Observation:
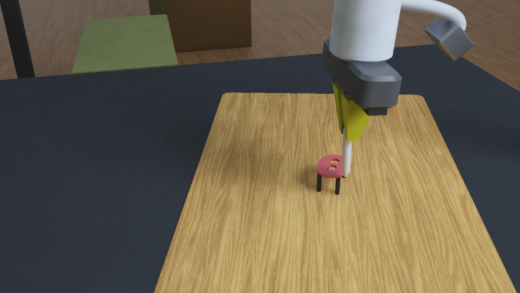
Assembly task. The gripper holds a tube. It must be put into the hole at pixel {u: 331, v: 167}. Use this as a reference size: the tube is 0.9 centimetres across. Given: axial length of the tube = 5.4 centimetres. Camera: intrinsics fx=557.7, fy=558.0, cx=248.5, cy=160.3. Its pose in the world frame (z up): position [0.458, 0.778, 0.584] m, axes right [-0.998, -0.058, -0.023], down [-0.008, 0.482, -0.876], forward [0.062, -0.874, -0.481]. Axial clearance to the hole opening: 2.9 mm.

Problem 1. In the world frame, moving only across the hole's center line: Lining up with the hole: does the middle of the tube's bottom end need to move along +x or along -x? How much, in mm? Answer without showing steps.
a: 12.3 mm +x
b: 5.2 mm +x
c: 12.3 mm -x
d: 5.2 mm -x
a

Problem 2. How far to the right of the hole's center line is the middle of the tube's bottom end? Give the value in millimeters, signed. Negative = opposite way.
15.0

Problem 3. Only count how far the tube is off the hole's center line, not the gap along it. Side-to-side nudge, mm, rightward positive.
-15.0 mm

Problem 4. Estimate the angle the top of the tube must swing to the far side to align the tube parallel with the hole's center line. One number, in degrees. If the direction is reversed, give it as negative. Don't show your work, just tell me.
-2

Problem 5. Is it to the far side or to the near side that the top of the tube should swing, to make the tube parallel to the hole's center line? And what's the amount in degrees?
2° to the near side

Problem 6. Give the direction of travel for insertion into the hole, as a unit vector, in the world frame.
[0.00, 0.00, -1.00]

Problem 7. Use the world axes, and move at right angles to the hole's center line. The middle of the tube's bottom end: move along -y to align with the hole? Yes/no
yes

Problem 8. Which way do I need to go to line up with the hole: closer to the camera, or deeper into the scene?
Deeper into the scene.

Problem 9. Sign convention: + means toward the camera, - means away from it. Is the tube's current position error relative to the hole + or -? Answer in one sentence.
The error is +.

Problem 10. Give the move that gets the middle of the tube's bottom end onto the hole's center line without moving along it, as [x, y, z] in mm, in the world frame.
[12.3, -25.3, 0.0]
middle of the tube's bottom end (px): (345, 176)
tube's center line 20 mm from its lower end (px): (346, 159)
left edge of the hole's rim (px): (326, 166)
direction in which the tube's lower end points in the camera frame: [0.03, 0.89, 0.45]
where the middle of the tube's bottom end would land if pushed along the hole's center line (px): (345, 179)
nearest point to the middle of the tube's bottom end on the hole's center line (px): (331, 164)
